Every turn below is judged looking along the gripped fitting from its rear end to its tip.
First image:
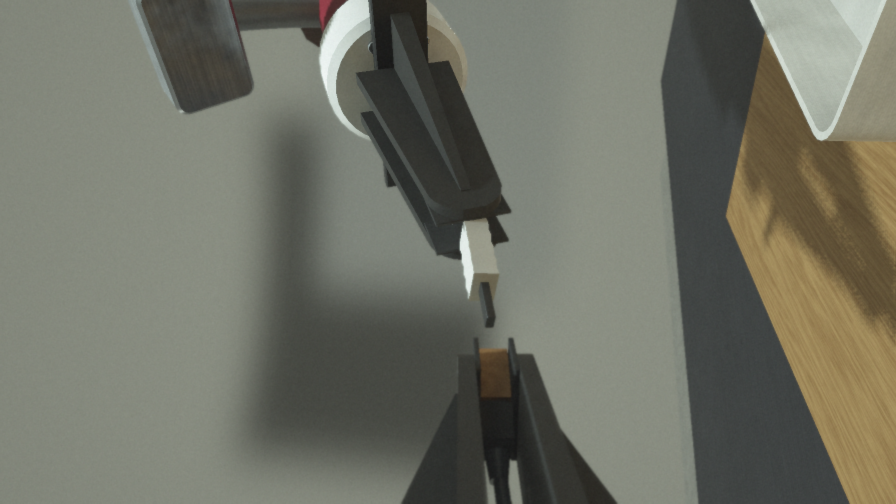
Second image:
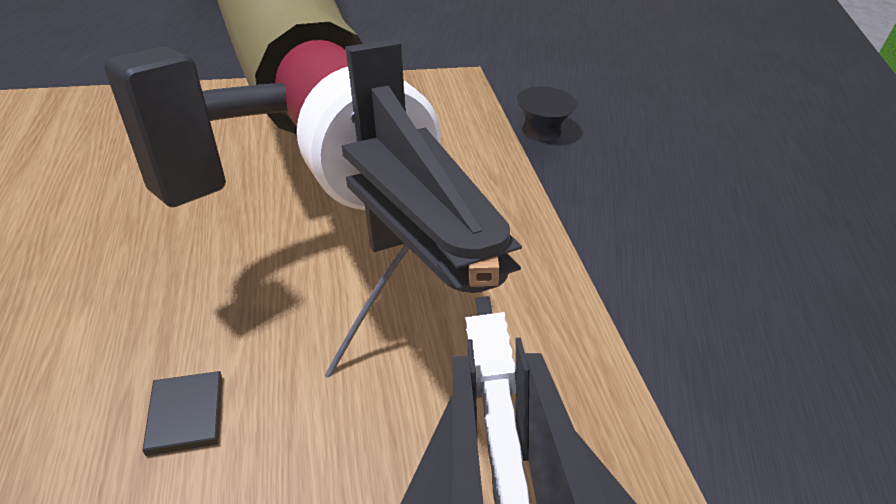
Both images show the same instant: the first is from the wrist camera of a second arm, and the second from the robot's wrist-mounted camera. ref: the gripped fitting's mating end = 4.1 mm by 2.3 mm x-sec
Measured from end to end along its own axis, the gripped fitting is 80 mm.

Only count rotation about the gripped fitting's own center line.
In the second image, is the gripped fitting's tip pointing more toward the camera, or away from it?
Away
